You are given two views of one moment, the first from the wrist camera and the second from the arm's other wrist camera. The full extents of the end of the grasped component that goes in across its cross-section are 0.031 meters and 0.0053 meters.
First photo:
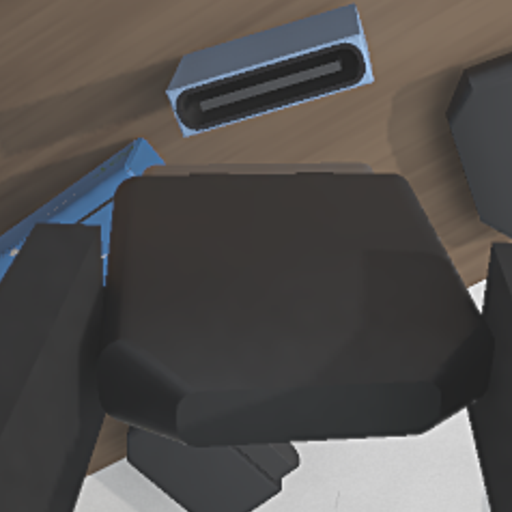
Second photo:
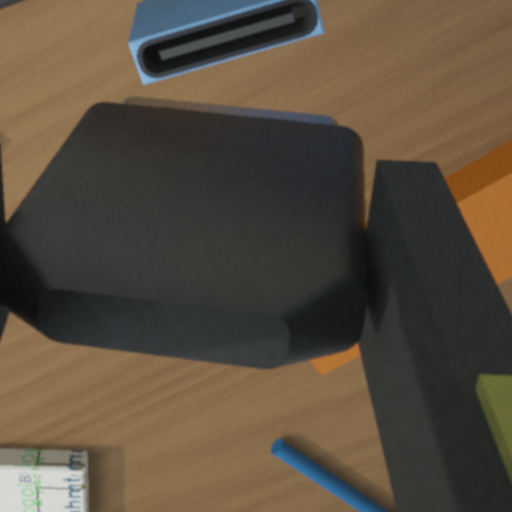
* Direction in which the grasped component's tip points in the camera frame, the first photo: [-0.15, -0.48, 0.86]
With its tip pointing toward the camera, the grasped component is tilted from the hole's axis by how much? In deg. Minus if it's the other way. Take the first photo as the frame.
0.5
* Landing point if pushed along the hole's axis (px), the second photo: (224, 32)
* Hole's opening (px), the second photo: (226, 38)
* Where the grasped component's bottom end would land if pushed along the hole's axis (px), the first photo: (272, 93)
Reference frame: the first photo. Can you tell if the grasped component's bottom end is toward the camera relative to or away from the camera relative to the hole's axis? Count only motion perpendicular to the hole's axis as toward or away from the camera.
Away
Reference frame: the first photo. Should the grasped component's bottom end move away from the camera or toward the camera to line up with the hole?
Toward
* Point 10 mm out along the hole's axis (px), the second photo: (227, 57)
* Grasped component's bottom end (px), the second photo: (228, 122)
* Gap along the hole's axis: 39 mm
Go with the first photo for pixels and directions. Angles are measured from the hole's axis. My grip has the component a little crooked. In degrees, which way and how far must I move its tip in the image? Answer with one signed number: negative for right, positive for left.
-8.5°
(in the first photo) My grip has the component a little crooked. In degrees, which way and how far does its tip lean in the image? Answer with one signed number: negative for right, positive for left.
8.5°
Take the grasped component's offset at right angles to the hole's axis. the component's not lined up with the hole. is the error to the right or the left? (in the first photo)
to the right
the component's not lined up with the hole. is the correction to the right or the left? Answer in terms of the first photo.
to the left
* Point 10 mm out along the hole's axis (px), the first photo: (266, 105)
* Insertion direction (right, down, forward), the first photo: [0.00, -0.46, 0.89]
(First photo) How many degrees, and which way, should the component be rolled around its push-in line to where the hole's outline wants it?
19.7° counterclockwise.
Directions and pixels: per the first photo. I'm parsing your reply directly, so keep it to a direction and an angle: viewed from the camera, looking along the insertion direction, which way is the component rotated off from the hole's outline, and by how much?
clockwise 19.7°
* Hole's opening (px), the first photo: (269, 87)
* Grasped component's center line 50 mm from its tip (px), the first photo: (311, 413)
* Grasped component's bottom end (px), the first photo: (259, 181)
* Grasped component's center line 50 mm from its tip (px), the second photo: (161, 329)
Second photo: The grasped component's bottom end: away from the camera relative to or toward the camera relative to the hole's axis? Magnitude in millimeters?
Toward, 1 mm
